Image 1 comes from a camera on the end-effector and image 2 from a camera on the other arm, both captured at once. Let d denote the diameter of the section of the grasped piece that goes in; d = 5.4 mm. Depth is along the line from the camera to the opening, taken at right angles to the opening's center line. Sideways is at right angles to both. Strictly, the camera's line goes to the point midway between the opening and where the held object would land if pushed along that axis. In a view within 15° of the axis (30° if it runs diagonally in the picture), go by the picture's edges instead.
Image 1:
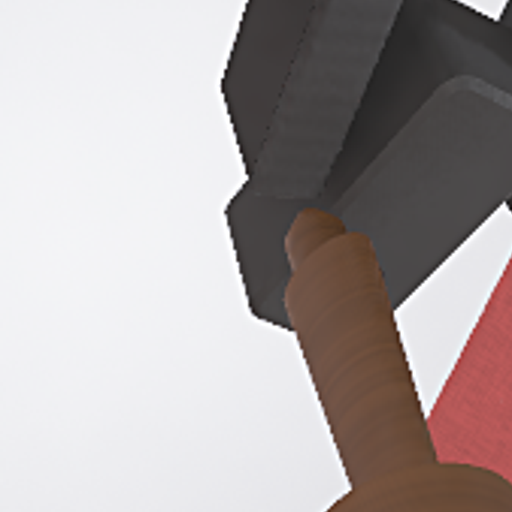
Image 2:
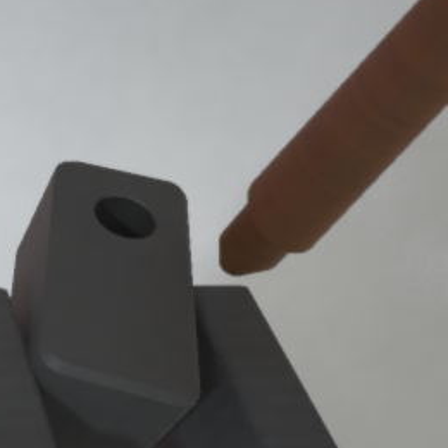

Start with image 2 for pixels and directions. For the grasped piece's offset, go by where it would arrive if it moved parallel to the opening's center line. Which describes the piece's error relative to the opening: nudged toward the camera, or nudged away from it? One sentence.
It's nudged toward the camera.
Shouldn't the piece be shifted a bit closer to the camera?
No
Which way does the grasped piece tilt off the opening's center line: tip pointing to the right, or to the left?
Left
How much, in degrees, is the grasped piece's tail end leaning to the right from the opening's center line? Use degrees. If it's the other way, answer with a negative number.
2
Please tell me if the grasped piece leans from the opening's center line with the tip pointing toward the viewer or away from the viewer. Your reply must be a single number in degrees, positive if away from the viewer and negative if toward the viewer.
1
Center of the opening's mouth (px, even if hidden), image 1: (348, 282)
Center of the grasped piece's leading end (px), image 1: (308, 218)
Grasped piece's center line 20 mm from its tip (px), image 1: (356, 362)
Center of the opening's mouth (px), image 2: (125, 216)
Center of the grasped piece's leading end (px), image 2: (231, 266)
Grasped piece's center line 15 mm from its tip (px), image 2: (328, 163)
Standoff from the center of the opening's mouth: 1 mm
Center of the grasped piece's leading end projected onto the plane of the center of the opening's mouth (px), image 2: (224, 275)
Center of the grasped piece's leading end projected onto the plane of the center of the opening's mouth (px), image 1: (305, 208)
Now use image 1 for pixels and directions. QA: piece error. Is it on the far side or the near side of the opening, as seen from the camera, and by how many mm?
Near side, 11 mm
